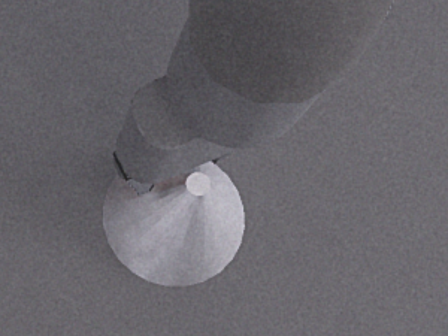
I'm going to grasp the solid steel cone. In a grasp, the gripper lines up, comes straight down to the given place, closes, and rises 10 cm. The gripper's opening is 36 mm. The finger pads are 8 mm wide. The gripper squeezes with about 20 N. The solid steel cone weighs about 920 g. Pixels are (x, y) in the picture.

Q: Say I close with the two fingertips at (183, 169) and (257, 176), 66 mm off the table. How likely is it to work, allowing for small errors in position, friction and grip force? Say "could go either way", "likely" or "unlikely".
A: unlikely
